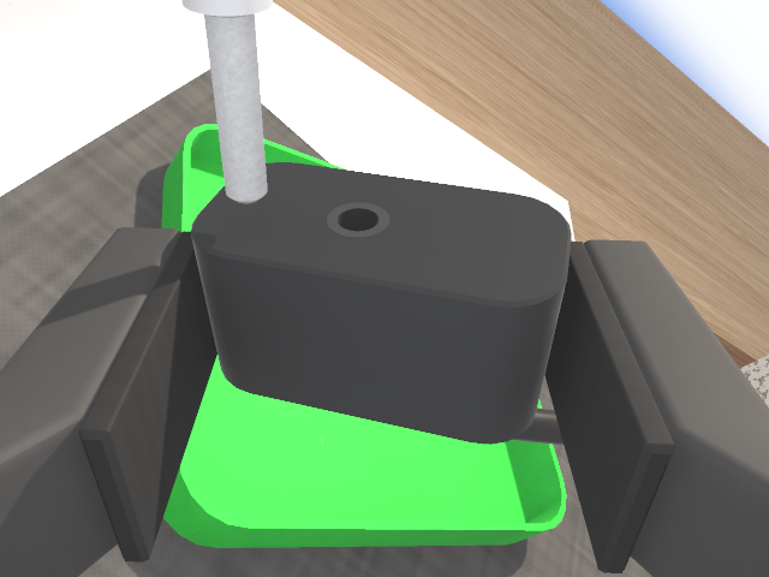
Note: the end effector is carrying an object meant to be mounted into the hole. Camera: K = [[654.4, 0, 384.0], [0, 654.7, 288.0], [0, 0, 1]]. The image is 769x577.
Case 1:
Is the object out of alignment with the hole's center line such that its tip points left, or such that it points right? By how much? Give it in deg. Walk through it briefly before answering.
Tip at (247, 195)
10 mm back along its center line: (237, 97)
If it were straight, that would be at (232, 97)
The difference has a component of 5.1 px right
At about 11.56 px/mm, that's 5.1 / 11.56 = 0.4 mm
Its back end leans asin(0.4 / 10) = 2° that way, so its tip points left
Answer: 2° left
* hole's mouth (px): (358, 219)
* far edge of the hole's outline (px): (355, 208)
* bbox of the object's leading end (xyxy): [232, 188, 261, 203]
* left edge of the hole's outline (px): (337, 221)
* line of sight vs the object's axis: 59°

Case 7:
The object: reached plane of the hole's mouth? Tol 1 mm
no
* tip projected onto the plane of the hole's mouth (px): (251, 223)
